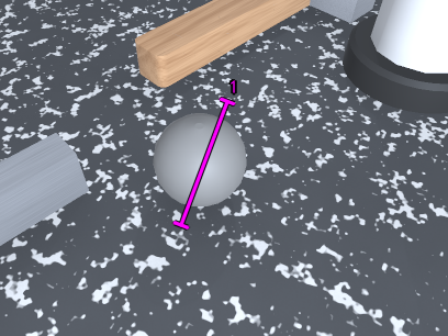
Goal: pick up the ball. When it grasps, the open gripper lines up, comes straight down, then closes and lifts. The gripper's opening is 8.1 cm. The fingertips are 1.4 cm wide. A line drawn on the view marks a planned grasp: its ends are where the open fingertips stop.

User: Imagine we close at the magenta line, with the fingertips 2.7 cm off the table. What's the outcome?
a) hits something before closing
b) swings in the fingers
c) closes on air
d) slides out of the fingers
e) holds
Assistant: e
